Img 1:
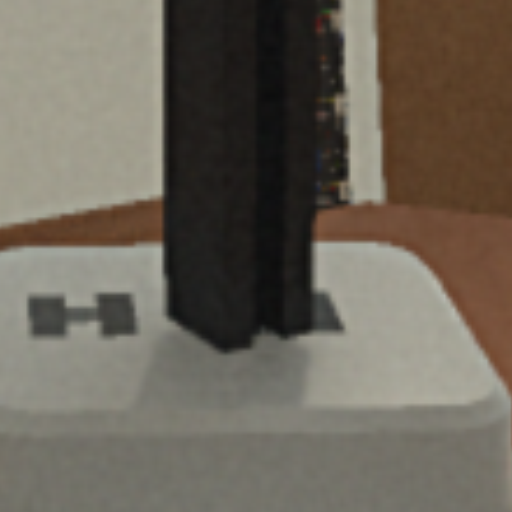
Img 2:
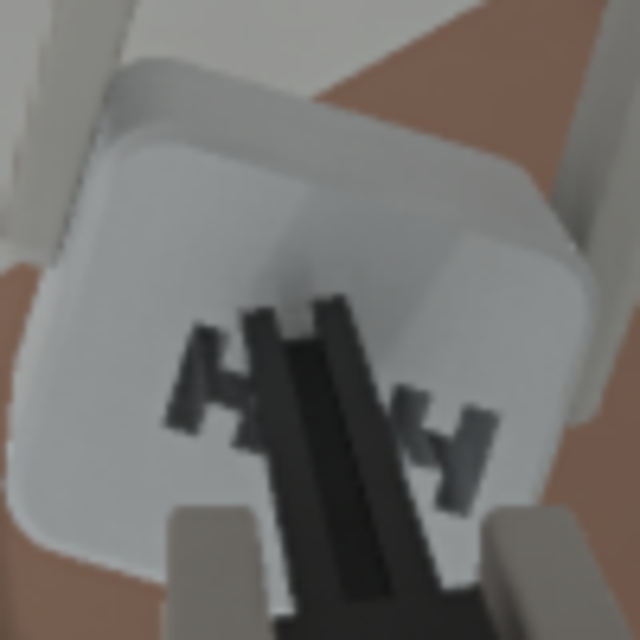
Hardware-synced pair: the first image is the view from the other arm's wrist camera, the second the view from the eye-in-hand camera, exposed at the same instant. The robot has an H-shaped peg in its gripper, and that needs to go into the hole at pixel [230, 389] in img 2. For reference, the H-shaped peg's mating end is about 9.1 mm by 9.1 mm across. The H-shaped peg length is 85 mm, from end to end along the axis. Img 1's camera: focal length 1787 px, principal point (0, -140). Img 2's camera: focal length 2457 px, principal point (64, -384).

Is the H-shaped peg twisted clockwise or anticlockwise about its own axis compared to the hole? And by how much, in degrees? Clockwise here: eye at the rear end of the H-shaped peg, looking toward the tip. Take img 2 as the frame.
27° anticlockwise
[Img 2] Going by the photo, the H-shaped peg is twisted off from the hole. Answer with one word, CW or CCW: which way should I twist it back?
CW
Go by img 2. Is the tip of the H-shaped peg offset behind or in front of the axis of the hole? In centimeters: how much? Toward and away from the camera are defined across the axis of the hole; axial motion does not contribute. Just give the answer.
0.20 cm in front
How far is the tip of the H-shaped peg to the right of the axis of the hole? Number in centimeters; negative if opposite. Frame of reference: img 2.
0.63
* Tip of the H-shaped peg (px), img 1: (238, 323)
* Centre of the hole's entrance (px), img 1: (283, 311)
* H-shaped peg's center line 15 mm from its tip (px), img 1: (238, 152)
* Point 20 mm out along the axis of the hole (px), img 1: (284, 89)
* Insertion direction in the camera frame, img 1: [0.02, 0.99, 0.15]
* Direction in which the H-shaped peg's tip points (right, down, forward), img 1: [0.02, 0.99, 0.15]
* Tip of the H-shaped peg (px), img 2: (301, 355)
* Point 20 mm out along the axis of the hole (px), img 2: (246, 485)
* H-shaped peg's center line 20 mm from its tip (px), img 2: (324, 447)
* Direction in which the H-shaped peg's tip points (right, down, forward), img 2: [0.01, -0.04, 1.00]
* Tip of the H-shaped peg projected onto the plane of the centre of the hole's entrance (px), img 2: (300, 351)
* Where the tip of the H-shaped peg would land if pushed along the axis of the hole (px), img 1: (238, 335)
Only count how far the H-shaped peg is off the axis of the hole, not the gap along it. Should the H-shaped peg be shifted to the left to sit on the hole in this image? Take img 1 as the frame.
No
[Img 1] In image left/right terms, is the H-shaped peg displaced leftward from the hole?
Yes
